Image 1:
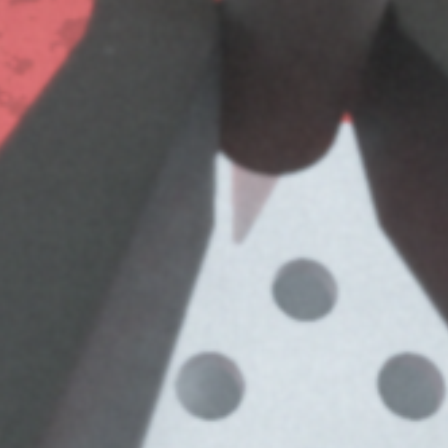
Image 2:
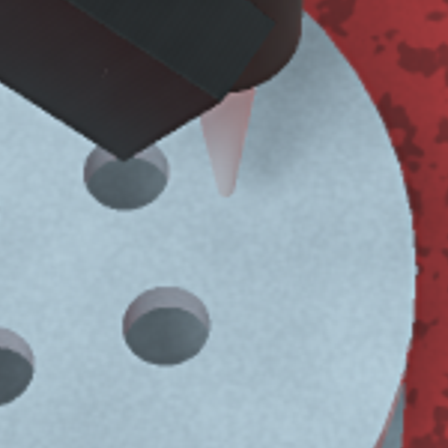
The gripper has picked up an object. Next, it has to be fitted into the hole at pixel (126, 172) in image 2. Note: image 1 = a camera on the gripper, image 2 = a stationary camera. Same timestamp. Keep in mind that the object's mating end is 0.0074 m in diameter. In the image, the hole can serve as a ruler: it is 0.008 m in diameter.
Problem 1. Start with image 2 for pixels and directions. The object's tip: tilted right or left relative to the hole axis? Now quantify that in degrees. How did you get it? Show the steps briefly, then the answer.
Tip at (226, 189)
10 mm back along its center line: (224, 136)
If it were straight, that would be at (224, 136)
The difference has a component of 0.0 px right
At about 11.59 px/mm, that's 0.0 / 11.59 = 0.0 mm
Its tail end leans asin(0.0 / 10) = 0° that way
Answer: 0°
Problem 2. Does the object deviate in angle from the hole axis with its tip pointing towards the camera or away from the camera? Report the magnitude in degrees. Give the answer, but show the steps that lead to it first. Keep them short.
Tip at (226, 189)
10 mm back along its center line: (224, 136)
If it were straight, that would be at (224, 136)
The difference has a component of 0.0 px towards the camera
At about 10.17 px/mm, that's 0.0 / 10.17 = 0.0 mm
Its tail end leans asin(0.0 / 10) = 0° that way
Answer: 0°
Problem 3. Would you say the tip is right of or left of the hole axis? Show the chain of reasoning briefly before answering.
Tip at (226, 189), hole at (126, 172)
Gap along the axis ≈ 12.6 mm
Pushed straight in, it lands at (227, 253)
Its miss has a component of 97.0 px right
Scale that way ≈ 10.78 px/mm
Offset = 97.0 / 10.78 = 9.0 mm
Answer: right
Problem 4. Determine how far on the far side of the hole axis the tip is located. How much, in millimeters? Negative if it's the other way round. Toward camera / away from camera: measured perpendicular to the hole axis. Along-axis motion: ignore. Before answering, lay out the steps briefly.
Image 2: tip at (226, 189), hole at (126, 172)
Image 1: tip at (238, 238), hole at (210, 385)
Let g be the gap along the axis, d the offset away from image 2's camera, and s the offset to the right in image 2
s ≈ 9.0 mm
In image 2 it looks -2.3 mm out along the axis: 0.47 g + 0.88 d - 0.03 s = -2.3
In image 1 it looks 16.0 mm out along the axis: 0.31 g - 0.74 d + 0.6 s = 16.0
Solving: g = 12.6 mm, d = -9.0 mm
Answer: -9.0
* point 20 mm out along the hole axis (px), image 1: (227, 324)
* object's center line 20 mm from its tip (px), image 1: (259, 157)
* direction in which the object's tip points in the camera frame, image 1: [-0.08, 0.53, 0.84]
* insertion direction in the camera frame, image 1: [-0.08, 0.53, 0.84]
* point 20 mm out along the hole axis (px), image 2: (117, 66)
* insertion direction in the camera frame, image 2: [-0.04, 0.51, 0.86]
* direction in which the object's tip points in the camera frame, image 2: [-0.04, 0.51, 0.86]
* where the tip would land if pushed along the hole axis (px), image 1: (227, 281)
